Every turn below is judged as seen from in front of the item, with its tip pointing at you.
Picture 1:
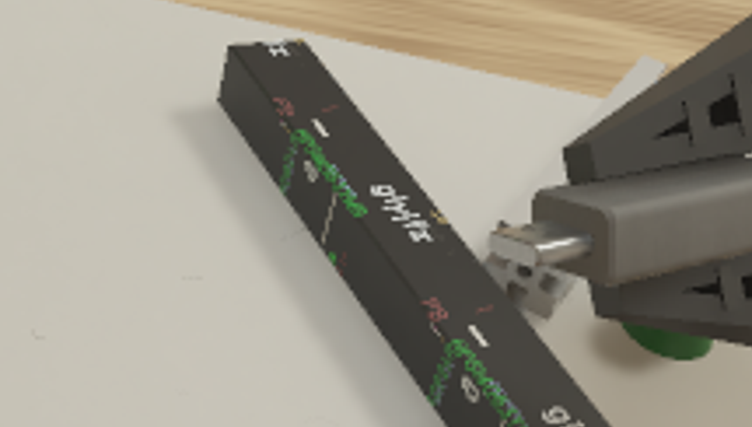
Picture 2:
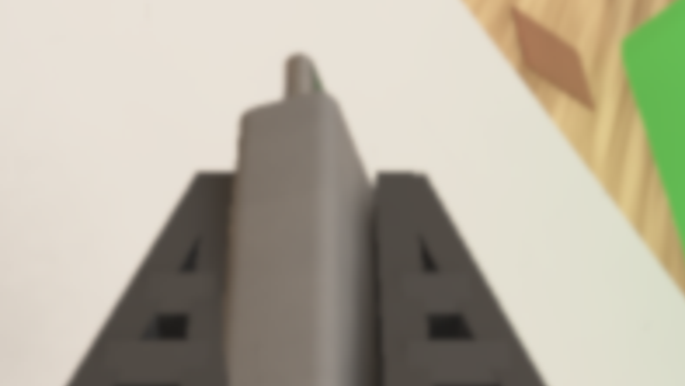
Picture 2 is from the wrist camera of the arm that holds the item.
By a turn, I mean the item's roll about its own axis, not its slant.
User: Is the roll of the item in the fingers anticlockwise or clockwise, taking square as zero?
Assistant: clockwise
